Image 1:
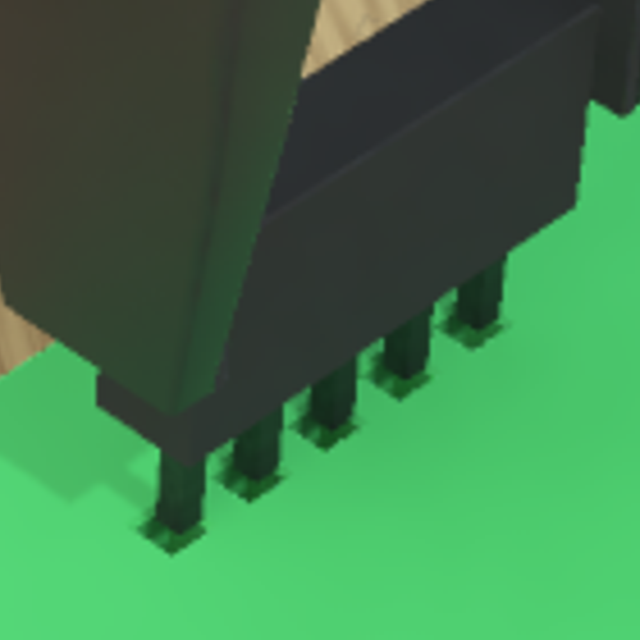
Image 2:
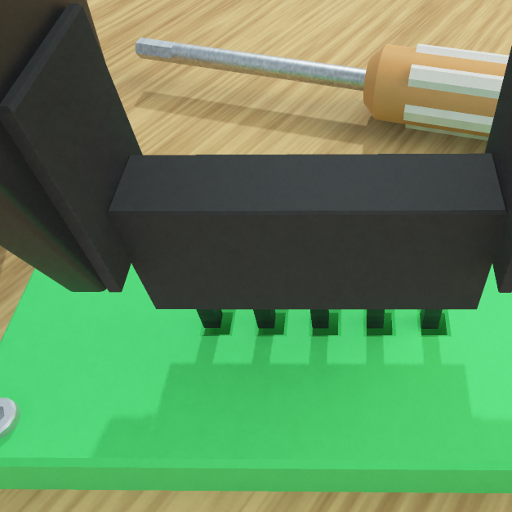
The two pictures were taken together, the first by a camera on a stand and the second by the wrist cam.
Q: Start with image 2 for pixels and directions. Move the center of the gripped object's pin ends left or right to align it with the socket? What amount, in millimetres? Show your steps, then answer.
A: Leading end at (320,321), socket at (325,322)
Gap along the axis ≈ 0.1 mm
Pushed straight in, it lands at (320,321)
Its miss has a component of 4.5 px left
Scale that way ≈ 6.74 px/mm
Offset = 4.5 / 6.74 = 0.7 mm
Final answer: Right, 0.7 mm
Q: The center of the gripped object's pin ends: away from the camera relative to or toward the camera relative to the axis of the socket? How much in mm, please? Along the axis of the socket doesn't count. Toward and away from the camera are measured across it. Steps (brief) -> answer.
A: Image 2: leading end at (320,321), socket at (325,322)
Image 1: leading end at (331,416), socket at (323,421)
Let g be the gap along the axis, d the offset away from image 2's camera, and s the offset to the right in image 2
s ≈ -0.7 mm
In image 2 it looks 0.2 mm out along the axis: 0.5 g + 0.87 d + 0.01 s = 0.2
In image 1 it looks 0.4 mm out along the axis: 0.74 g - 0.36 d - 0.56 s = 0.4
Solving: g = 0.1 mm, d = 0.2 mm
Final answer: Away, 0.2 mm
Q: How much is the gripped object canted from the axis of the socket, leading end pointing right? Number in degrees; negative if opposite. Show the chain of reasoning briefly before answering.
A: Leading end at (320,321)
20 mm back along its center line: (312,236)
If it were straight, that would be at (312,236)
The difference has a component of 0.0 px left
At about 8.35 px/mm, that's 0.0 / 8.35 = 0.0 mm
Its upper end leans asin(0.0 / 20) = 0° that way
Final answer: 0
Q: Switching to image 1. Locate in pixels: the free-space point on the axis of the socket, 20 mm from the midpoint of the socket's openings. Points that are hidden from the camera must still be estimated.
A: (341,210)
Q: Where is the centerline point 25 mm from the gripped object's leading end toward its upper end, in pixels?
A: (354,149)
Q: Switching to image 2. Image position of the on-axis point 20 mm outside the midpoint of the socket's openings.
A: (318,238)
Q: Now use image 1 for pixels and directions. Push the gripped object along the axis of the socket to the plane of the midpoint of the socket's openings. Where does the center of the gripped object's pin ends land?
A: (330,418)
